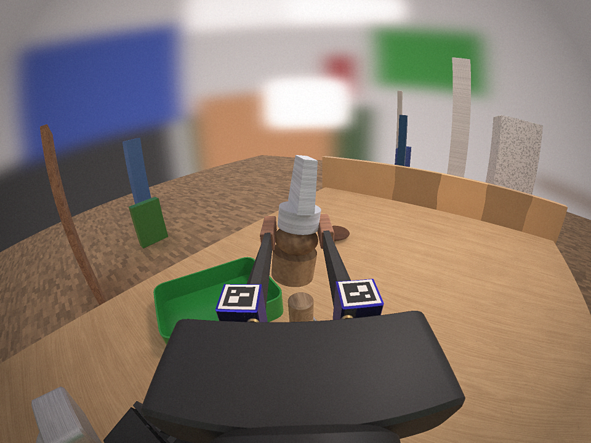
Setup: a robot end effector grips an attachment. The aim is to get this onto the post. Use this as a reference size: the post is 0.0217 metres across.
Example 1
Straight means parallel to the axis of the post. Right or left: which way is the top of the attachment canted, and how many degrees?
Right, 8 degrees
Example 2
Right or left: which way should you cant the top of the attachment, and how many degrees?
Left, 8 degrees
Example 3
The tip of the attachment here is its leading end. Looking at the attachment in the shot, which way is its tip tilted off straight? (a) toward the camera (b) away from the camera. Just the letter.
a
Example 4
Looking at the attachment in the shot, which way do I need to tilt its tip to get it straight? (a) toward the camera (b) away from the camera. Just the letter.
b
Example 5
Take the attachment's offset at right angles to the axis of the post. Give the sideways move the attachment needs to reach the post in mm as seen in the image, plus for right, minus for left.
+6.0 mm
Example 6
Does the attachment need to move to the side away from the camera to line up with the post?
No
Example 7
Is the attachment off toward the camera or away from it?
away
